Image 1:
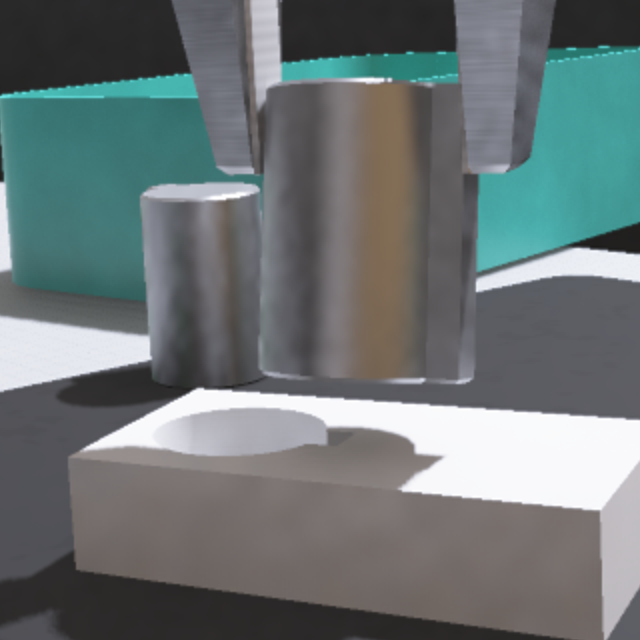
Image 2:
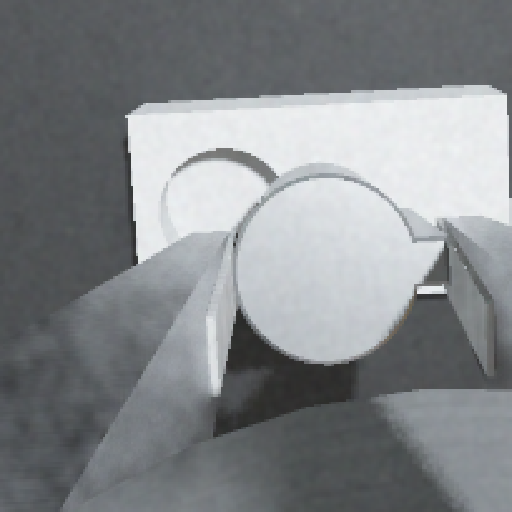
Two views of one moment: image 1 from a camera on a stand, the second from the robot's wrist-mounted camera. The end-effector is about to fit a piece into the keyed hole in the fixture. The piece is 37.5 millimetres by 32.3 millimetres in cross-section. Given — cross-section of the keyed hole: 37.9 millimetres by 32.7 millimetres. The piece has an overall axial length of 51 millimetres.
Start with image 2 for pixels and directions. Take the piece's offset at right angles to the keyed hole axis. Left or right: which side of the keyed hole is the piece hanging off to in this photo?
right
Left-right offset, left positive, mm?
-24 mm
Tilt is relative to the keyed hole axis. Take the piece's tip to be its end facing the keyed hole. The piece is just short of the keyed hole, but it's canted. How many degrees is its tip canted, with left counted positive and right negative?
-2°
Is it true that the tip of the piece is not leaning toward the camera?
Yes
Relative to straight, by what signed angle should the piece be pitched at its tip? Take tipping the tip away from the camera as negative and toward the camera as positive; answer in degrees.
+10°
